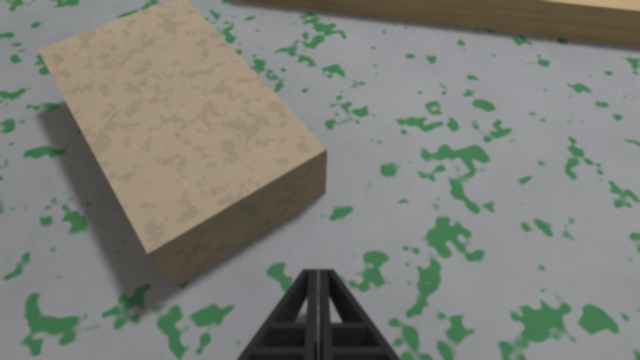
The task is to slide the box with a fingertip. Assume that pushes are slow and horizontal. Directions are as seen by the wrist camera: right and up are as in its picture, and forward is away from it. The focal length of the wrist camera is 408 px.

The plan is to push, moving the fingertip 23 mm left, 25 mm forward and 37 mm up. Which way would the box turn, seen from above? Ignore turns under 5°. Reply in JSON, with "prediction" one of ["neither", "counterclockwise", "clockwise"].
{"prediction": "counterclockwise"}
